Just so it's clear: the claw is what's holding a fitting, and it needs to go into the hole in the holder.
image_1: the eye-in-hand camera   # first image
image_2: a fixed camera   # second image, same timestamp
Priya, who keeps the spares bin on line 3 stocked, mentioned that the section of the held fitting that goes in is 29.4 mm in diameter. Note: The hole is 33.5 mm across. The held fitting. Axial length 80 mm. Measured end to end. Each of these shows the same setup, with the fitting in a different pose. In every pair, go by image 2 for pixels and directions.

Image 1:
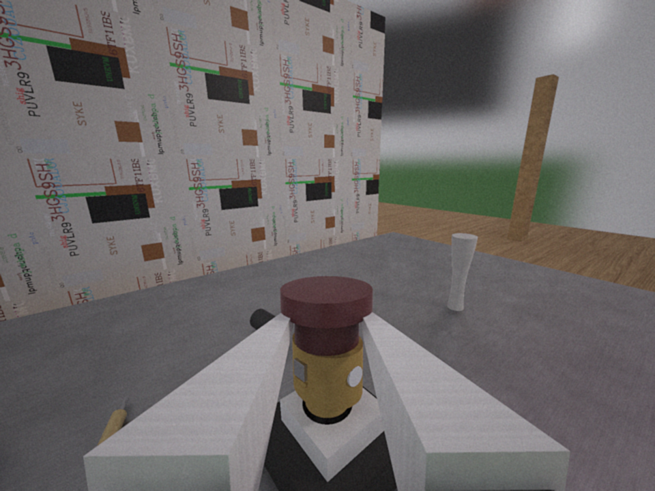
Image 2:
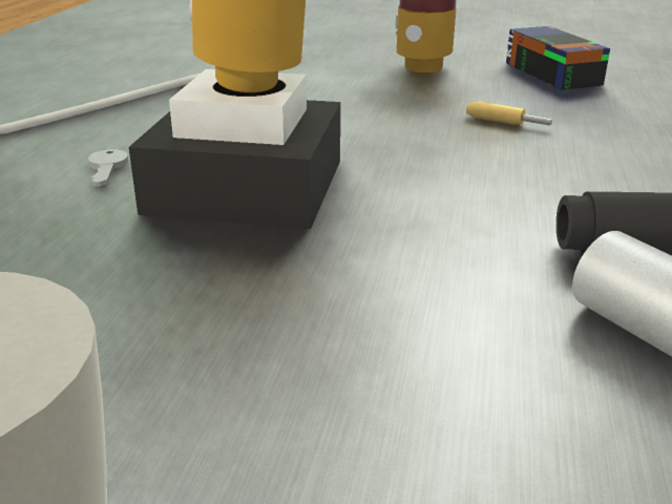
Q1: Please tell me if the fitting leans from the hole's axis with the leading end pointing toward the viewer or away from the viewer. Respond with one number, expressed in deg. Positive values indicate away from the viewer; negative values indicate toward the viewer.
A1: 7
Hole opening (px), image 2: (249, 85)
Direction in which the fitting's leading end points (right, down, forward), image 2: [-0.10, 0.81, 0.58]

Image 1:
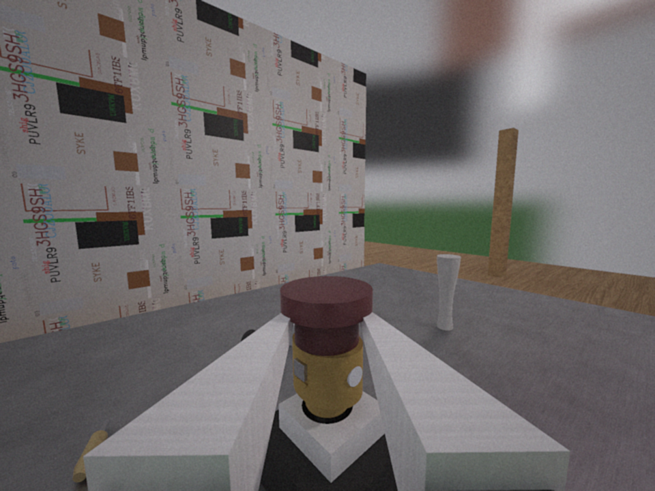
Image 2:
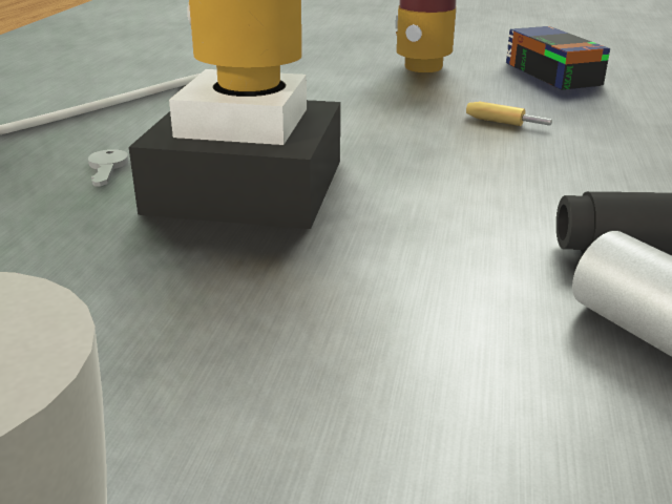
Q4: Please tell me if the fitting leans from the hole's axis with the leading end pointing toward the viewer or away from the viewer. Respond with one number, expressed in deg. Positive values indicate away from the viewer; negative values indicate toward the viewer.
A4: 0
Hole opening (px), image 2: (249, 85)
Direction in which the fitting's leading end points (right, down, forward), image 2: [-0.01, 0.87, 0.48]

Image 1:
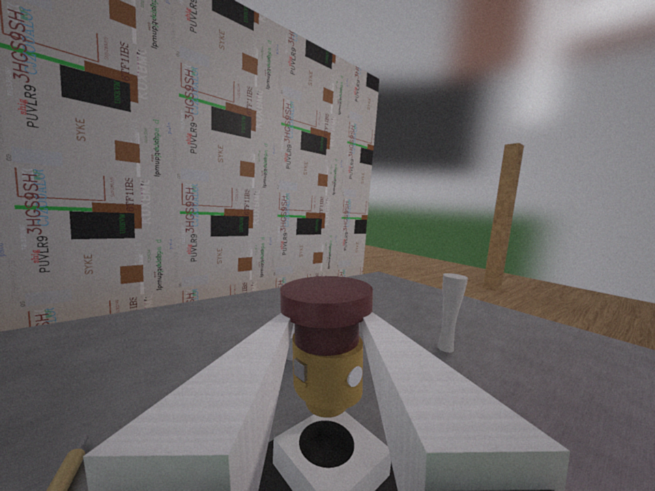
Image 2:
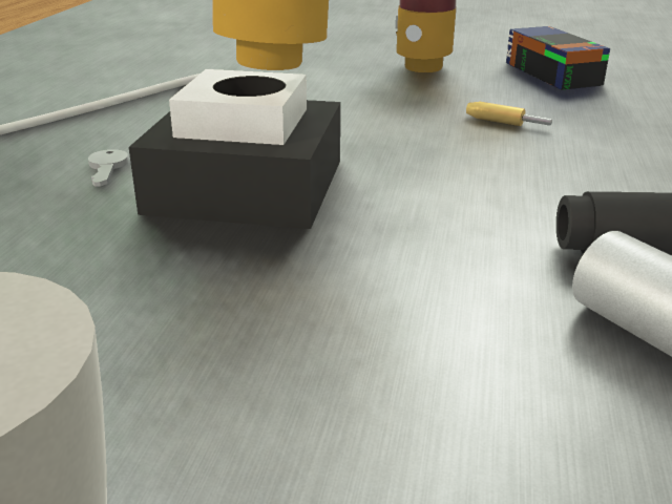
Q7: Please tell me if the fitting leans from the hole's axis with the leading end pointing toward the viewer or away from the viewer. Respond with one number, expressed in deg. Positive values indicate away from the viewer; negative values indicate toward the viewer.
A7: -2
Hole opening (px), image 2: (249, 85)
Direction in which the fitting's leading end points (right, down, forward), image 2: [-0.06, 0.89, 0.44]
